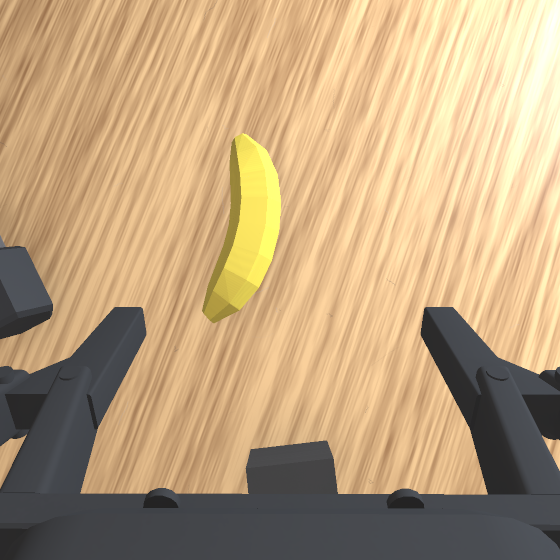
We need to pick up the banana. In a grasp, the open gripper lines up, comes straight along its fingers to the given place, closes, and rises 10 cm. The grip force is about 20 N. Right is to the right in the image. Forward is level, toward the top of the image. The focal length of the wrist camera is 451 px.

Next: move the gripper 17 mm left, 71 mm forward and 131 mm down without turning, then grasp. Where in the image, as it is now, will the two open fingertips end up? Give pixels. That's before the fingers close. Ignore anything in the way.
(185, 202) and (322, 202)

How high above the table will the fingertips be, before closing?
39 mm

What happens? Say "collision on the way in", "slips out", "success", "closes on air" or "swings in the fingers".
closes on air

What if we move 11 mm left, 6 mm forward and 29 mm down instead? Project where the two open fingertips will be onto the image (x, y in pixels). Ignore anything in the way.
(139, 304) and (366, 304)

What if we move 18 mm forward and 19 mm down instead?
(163, 268) and (403, 268)
